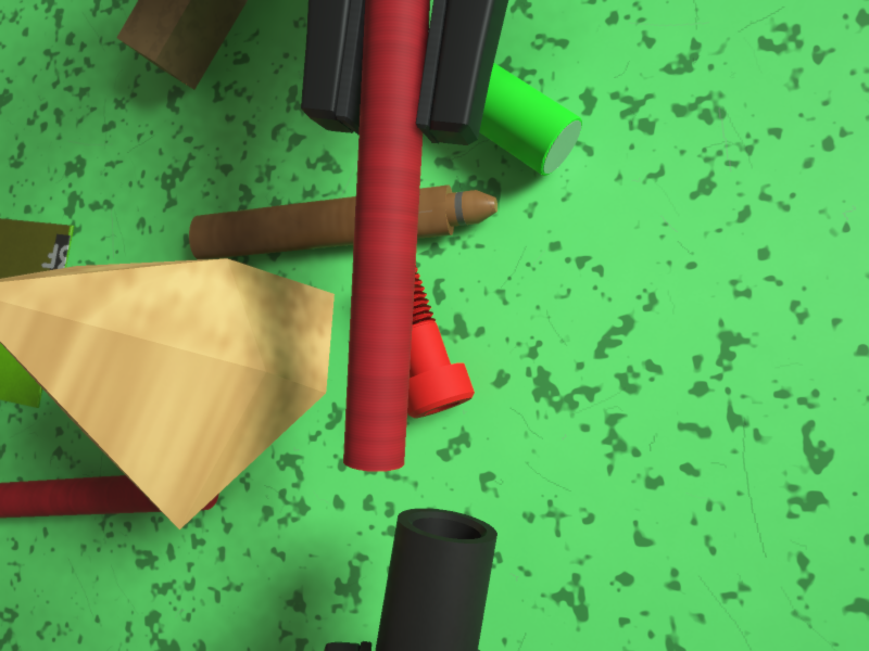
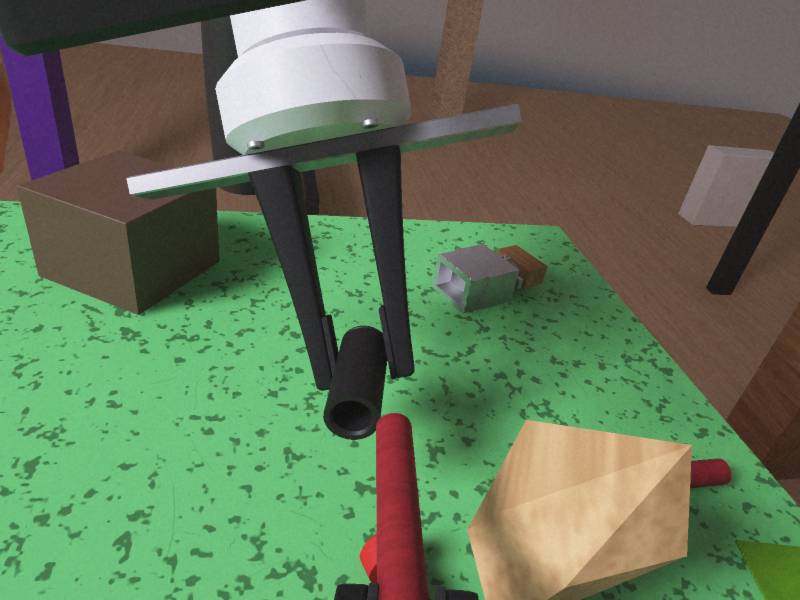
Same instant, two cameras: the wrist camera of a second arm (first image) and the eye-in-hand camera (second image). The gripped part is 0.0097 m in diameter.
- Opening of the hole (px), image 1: (447, 524)
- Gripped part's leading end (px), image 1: (374, 462)
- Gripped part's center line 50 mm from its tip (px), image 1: (390, 142)
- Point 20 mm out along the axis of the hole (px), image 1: (467, 403)
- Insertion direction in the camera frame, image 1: [-0.17, 0.99, 0.01]
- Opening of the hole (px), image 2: (351, 418)
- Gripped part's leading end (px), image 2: (393, 427)
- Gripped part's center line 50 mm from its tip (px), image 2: (402, 585)
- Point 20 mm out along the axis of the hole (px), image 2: (342, 469)
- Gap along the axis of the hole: 8.6 mm
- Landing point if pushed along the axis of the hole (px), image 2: (395, 407)
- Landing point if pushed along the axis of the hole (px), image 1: (365, 515)

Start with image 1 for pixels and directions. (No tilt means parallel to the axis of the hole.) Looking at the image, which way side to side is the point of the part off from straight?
Right

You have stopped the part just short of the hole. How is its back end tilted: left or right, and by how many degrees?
Left, 6°

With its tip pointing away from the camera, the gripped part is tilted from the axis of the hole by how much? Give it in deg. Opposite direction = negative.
4

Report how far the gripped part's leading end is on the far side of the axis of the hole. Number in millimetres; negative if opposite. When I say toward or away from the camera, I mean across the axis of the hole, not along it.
-2.4

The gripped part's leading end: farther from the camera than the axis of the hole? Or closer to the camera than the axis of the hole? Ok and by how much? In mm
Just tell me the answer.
Closer, 2.4 mm

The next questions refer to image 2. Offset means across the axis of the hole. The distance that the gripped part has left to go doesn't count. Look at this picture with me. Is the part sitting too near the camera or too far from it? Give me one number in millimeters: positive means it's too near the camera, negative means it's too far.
+6.2 mm

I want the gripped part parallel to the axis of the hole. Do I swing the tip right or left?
Right

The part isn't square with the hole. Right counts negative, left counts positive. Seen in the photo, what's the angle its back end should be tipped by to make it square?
5°
